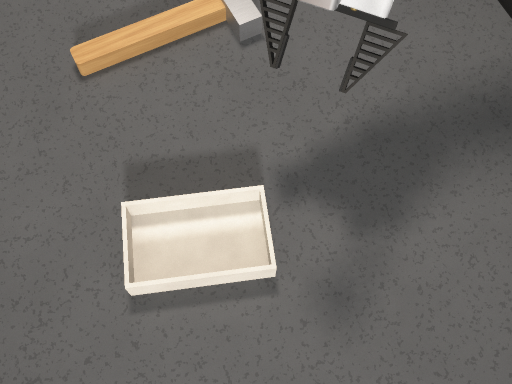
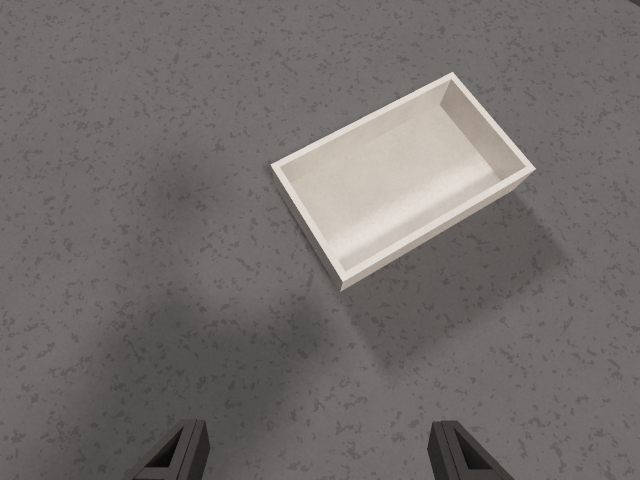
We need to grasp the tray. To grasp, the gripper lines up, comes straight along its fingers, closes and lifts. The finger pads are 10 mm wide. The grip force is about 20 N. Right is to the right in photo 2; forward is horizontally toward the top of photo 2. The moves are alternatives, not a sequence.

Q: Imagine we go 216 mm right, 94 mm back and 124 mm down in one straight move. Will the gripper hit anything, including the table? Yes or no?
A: Yes

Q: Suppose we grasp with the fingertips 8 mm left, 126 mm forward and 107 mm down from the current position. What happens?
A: It's held firmly, and lifts cleanly.

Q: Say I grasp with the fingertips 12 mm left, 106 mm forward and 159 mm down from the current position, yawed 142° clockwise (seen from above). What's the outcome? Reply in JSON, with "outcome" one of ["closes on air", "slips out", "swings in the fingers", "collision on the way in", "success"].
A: {"outcome": "collision on the way in"}

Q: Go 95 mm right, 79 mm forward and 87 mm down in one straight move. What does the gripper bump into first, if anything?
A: Nothing

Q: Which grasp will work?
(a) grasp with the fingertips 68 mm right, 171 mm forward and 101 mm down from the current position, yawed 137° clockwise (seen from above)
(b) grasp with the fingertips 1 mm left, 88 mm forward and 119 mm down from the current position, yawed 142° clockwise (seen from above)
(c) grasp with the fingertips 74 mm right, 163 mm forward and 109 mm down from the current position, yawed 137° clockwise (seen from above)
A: (b)

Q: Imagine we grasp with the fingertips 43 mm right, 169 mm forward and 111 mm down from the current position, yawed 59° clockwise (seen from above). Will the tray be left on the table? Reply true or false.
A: false
